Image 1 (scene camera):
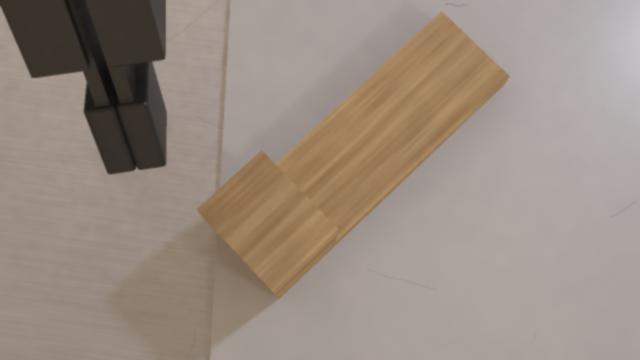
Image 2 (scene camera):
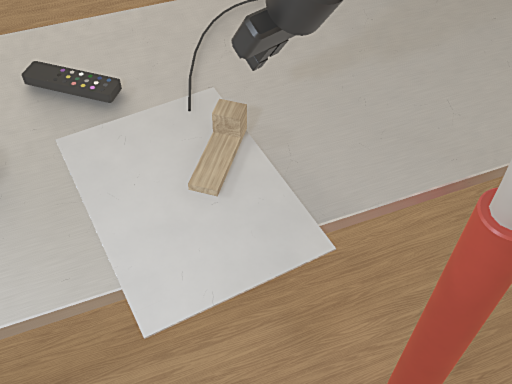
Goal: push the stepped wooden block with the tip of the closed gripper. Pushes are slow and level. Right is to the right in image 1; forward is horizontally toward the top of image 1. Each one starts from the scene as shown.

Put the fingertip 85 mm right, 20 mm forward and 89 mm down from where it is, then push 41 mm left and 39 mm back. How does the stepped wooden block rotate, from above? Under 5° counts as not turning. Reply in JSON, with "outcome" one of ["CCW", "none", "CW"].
{"outcome": "CW"}

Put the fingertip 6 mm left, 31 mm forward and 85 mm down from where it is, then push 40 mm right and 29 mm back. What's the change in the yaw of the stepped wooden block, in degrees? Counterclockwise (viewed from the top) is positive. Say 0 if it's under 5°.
17

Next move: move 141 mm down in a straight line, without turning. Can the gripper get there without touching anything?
No
